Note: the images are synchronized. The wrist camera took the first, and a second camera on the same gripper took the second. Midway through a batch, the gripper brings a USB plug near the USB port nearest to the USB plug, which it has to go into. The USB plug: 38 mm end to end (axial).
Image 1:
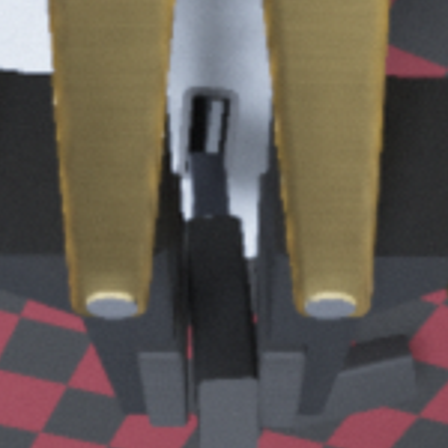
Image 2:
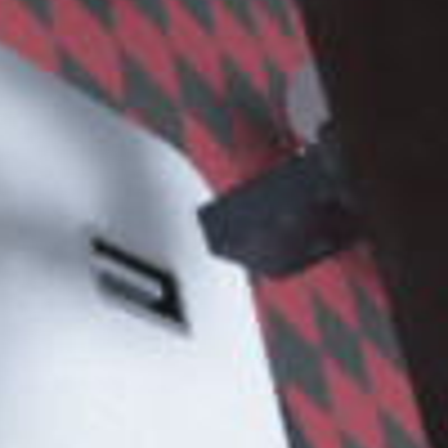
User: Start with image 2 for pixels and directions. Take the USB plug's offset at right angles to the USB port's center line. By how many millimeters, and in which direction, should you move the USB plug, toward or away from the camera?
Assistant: 1.1 mm toward the camera
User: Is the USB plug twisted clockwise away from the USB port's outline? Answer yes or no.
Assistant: No
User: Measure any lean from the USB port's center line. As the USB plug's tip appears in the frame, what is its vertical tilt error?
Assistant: Tip tilted down
